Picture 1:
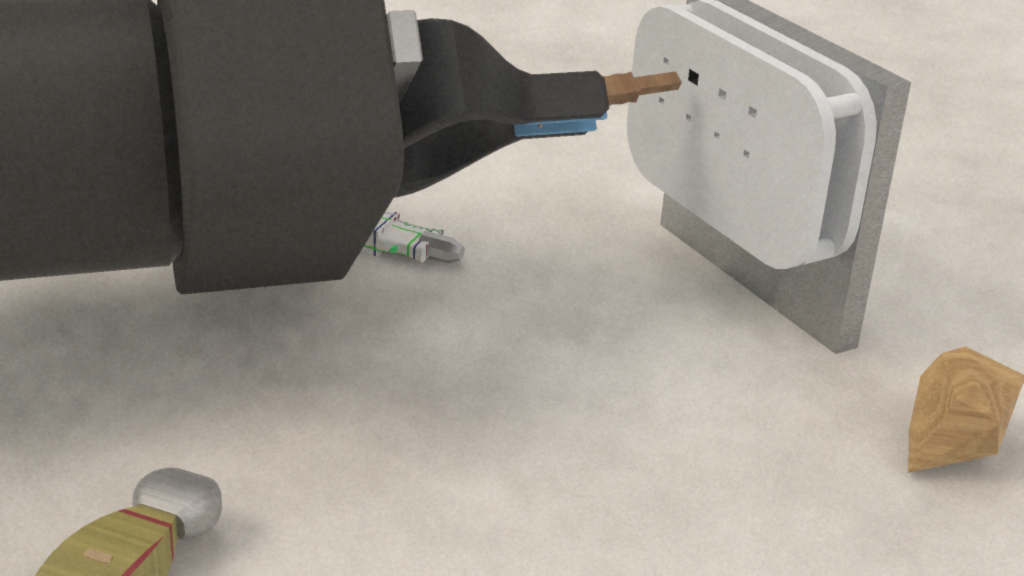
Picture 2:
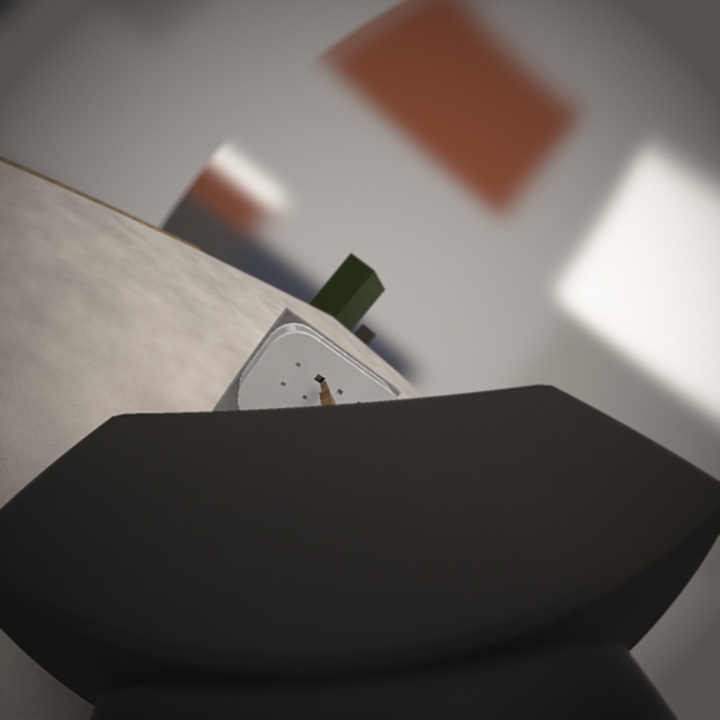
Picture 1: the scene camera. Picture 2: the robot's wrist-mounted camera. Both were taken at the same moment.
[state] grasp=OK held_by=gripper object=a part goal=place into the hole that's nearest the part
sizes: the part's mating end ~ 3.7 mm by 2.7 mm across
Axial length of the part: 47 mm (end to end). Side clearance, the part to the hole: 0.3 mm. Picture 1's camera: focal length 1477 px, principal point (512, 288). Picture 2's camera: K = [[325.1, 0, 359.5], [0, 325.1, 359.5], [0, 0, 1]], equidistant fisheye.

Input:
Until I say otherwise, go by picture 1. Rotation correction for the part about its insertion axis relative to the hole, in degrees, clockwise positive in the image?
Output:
-27
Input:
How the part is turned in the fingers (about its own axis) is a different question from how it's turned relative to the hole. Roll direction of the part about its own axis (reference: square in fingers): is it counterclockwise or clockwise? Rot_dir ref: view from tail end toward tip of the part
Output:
Counterclockwise
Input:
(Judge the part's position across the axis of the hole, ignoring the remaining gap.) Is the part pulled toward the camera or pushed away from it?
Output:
pulled
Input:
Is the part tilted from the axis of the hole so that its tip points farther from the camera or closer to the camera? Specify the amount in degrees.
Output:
6 degrees closer
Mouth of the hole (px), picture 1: (693, 77)
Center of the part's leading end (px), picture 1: (677, 80)
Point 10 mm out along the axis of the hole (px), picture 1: (660, 83)
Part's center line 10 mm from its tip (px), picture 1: (642, 85)
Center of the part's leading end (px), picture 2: (324, 385)
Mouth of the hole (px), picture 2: (319, 378)
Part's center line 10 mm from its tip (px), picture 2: (326, 395)
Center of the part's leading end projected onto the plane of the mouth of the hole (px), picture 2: (322, 379)
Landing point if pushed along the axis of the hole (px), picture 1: (696, 77)
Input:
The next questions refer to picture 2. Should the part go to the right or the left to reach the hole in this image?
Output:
The left
